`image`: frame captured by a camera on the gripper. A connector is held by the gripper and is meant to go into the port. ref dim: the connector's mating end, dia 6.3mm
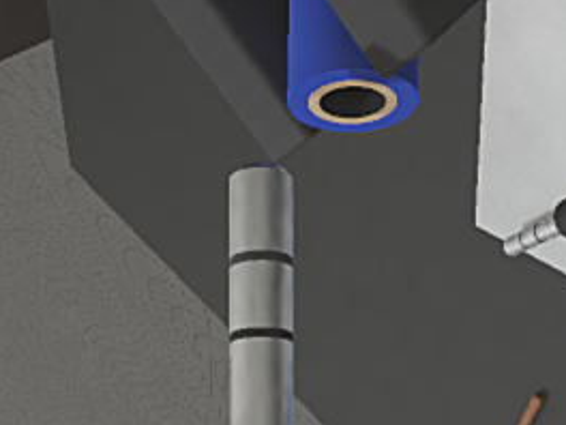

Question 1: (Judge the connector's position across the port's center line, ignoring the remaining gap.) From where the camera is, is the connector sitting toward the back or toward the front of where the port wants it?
front

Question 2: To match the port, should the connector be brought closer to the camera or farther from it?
Farther

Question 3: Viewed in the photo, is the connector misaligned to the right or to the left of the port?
Left

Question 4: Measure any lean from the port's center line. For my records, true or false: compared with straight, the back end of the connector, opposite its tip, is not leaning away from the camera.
False

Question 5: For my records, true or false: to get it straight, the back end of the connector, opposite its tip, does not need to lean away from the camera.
True
